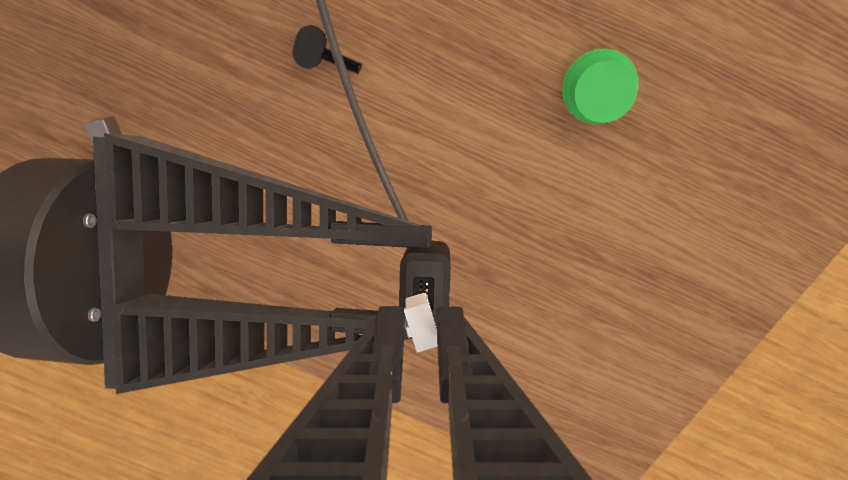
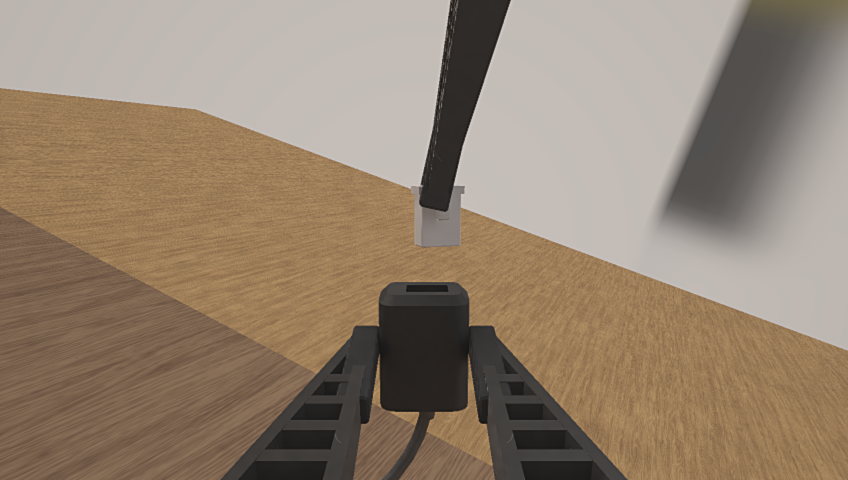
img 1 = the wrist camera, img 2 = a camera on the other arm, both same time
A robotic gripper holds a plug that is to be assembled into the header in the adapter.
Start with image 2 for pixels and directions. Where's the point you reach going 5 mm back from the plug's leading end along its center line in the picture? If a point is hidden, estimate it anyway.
(437, 226)

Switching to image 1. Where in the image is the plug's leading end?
(420, 312)

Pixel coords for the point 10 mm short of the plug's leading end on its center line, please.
(421, 321)

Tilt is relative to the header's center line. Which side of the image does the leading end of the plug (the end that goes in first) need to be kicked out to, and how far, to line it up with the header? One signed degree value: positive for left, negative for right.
-4.8°

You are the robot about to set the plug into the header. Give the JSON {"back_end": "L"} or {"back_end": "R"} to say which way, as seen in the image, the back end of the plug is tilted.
{"back_end": "R"}

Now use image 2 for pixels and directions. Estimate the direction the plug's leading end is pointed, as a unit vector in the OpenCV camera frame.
[0.00, 0.99, 0.13]

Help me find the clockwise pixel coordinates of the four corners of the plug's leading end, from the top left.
(414, 244), (452, 242), (461, 246), (421, 247)

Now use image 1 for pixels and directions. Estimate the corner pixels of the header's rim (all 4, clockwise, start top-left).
(413, 276), (434, 277), (433, 311), (412, 310)

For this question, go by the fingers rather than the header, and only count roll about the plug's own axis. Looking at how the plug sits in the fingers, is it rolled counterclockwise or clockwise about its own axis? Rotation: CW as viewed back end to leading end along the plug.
Counterclockwise

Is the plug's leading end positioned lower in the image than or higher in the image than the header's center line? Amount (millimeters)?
2.7 mm lower

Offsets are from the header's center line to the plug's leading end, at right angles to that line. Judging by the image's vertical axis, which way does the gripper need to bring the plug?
Up

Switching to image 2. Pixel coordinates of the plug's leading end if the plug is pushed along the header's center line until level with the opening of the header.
(437, 288)

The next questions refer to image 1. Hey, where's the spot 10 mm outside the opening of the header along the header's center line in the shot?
(422, 301)

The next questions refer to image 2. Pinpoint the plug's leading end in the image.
(437, 245)

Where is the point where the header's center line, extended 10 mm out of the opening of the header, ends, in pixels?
(427, 252)

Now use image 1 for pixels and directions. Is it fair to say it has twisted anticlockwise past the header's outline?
Yes

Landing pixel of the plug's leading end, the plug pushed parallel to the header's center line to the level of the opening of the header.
(422, 302)

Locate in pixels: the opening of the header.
(423, 294)

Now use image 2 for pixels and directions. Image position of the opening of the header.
(427, 288)
